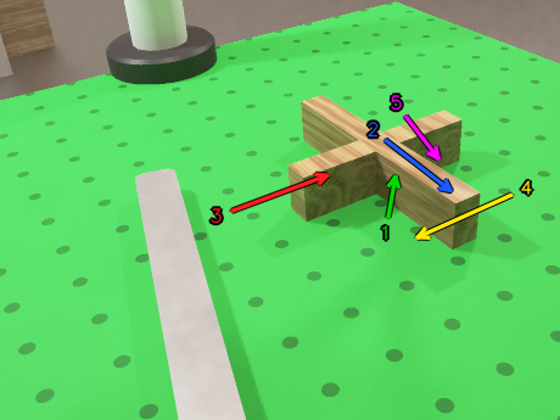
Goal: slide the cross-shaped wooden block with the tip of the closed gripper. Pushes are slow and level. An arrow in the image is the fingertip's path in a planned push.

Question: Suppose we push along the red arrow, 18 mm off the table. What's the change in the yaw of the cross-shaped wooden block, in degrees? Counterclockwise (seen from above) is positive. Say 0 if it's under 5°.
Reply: 0
